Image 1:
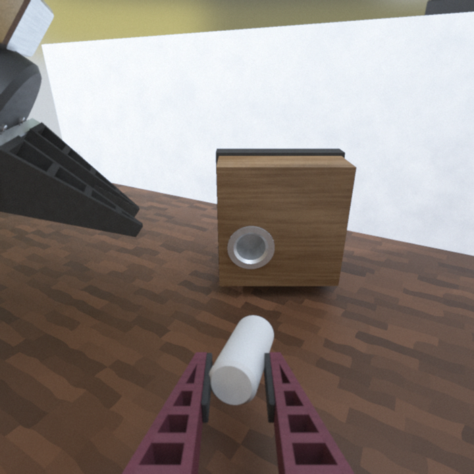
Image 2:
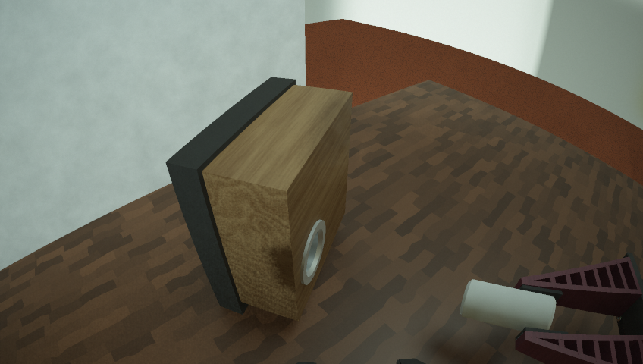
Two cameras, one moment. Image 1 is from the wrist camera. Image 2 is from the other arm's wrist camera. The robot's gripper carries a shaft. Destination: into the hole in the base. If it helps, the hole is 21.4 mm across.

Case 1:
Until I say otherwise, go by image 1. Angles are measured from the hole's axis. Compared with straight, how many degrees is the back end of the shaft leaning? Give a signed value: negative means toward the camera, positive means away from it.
-16°

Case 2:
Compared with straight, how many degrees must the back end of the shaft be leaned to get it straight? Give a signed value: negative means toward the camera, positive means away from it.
+16°

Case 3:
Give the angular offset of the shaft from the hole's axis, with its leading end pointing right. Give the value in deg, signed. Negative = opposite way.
+13

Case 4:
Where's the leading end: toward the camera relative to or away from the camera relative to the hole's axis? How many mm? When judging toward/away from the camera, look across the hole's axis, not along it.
Away, 8 mm

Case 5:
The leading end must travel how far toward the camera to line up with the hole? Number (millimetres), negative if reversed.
+8
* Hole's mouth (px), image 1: [251, 248]
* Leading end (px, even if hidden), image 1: [255, 332]
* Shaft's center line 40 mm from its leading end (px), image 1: [235, 375]
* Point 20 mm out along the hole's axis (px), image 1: [252, 262]
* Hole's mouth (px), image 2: [315, 252]
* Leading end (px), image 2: [464, 297]
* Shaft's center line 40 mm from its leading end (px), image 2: [538, 314]
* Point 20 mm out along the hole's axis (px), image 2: [353, 262]
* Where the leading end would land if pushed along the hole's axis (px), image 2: [315, 262]
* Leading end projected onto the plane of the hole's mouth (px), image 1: [250, 258]
